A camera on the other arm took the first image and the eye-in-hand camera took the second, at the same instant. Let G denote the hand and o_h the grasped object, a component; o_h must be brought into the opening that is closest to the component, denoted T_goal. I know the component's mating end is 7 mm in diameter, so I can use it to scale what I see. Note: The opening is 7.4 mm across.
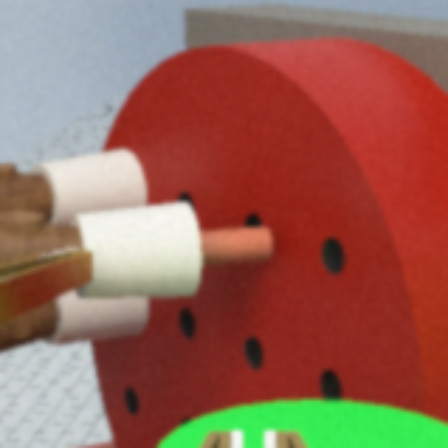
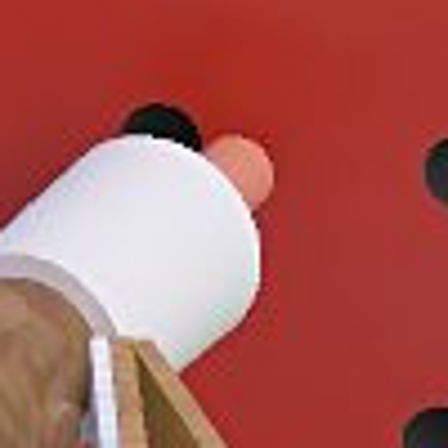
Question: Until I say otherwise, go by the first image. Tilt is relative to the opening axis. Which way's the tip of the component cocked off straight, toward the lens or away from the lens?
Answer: Toward
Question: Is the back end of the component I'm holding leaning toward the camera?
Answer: No.
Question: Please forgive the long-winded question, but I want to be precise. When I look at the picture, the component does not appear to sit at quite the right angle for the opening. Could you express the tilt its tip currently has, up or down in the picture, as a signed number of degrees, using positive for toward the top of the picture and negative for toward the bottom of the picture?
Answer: -4.7°
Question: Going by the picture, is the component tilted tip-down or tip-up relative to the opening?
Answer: tip-down
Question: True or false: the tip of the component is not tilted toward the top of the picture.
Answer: True
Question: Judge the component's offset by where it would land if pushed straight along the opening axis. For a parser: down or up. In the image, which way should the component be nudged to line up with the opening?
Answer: up
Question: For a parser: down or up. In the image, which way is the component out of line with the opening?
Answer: down
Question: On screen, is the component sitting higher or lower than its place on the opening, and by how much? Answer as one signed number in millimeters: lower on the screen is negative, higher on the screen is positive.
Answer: -3.2 mm
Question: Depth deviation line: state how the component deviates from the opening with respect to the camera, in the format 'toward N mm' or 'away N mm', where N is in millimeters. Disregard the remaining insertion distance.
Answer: toward 7.0 mm
